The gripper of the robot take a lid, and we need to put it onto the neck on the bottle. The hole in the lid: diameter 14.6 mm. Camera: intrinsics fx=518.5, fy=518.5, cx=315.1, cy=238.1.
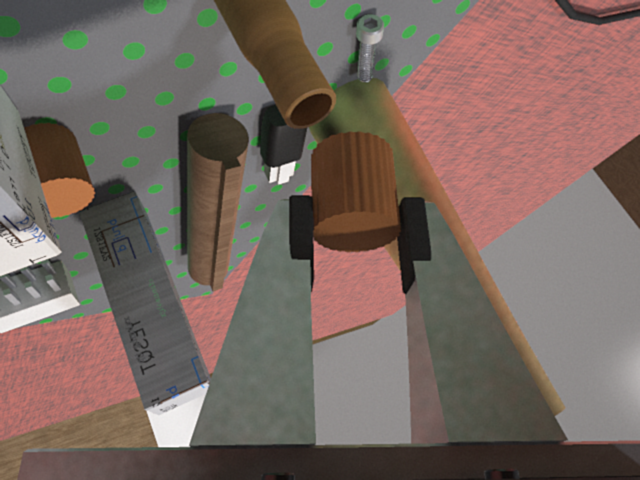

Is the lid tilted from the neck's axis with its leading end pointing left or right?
Right

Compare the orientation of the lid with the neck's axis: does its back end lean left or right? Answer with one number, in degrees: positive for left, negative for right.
22

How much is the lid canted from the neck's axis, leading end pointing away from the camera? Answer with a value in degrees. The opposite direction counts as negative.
12

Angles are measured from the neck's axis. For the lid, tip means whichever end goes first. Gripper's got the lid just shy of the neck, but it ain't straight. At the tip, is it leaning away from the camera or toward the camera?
Away

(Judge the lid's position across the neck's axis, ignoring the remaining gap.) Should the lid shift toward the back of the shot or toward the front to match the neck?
Toward the front

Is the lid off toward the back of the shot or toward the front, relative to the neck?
Toward the back

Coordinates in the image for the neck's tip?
(311, 110)

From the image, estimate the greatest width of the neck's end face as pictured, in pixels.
57 px

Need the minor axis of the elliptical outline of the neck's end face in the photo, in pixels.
31 px

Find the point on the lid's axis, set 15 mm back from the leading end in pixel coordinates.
(354, 210)

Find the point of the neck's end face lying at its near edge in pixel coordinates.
(302, 96)

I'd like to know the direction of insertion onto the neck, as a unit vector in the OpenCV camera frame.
[-0.43, -0.83, 0.35]

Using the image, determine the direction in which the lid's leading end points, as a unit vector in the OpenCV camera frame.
[-0.02, -0.89, 0.45]

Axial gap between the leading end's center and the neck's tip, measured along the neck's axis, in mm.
14.6 mm

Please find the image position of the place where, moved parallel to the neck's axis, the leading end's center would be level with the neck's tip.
(325, 112)

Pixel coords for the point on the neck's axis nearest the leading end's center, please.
(337, 156)

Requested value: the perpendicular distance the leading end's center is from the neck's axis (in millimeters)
5.3 mm
